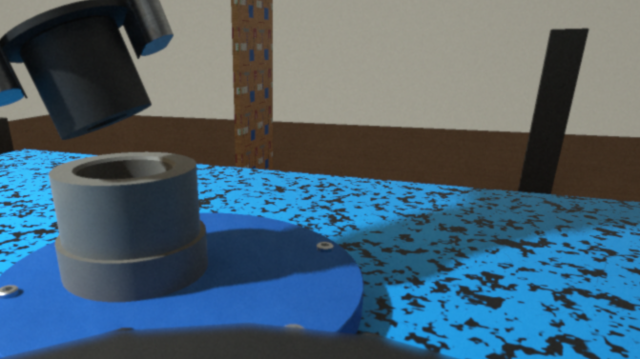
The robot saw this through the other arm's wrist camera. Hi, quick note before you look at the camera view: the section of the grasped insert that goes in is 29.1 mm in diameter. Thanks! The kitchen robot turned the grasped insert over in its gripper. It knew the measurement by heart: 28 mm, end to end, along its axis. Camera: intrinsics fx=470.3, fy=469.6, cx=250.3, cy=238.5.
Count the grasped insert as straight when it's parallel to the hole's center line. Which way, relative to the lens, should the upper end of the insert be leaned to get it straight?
Toward the lens
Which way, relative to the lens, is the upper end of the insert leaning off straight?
Away from the lens
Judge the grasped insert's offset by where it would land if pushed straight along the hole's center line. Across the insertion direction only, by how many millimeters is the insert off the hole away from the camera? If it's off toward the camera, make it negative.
-7.9 mm
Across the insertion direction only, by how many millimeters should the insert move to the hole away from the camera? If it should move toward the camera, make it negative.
+7.9 mm
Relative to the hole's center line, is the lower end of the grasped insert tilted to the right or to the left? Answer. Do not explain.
Right
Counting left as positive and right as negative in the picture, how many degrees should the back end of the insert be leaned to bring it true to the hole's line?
-18°
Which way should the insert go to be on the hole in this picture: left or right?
right
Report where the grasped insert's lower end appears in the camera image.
x=107, y=122
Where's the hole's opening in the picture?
x=125, y=166
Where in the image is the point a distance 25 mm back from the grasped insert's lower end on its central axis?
x=69, y=40
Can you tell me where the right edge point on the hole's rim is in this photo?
x=172, y=162
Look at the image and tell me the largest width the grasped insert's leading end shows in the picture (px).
96 px
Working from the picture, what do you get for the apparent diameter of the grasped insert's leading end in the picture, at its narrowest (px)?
9 px
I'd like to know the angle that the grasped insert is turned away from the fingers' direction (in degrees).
0°
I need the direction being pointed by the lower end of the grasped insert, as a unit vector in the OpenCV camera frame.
[0.37, 0.90, 0.24]
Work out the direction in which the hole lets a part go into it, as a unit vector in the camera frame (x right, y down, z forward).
[0.02, 0.93, 0.37]
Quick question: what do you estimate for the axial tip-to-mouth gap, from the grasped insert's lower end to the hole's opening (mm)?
15.9 mm
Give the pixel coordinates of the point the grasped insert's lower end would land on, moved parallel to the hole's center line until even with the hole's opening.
x=114, y=172
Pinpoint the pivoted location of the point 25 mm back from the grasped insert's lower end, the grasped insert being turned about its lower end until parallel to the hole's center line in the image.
x=96, y=33
